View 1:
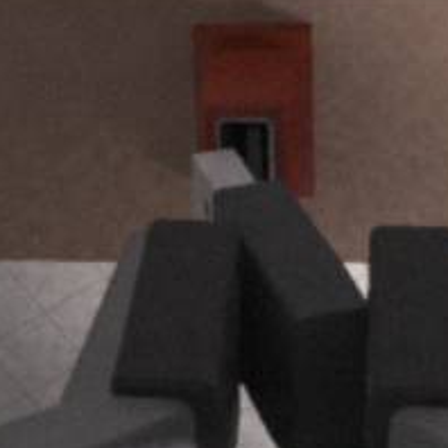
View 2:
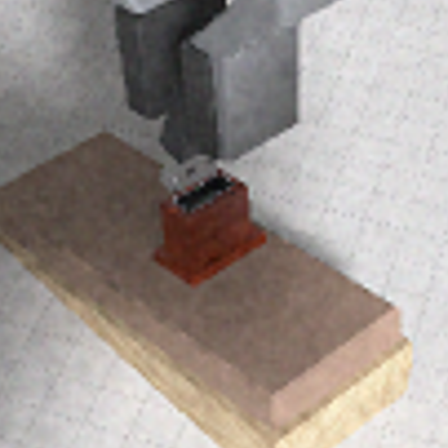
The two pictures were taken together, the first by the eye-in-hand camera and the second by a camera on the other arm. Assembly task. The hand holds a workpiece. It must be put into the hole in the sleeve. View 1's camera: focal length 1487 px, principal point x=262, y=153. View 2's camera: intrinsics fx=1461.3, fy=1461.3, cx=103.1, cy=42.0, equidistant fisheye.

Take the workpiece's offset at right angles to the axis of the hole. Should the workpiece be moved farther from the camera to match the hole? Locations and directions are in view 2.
No

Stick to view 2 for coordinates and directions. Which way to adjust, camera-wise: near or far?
Near.

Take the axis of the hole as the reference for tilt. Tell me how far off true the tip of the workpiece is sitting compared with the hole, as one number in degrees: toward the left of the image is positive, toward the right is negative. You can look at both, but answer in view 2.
15°

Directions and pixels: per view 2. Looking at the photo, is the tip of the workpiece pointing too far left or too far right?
It's pointing too far left.

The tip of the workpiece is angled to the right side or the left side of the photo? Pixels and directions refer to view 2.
It is angled to the left side.

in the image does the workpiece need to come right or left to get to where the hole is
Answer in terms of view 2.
right

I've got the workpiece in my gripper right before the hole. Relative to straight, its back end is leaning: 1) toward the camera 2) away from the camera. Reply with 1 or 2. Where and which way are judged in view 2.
1
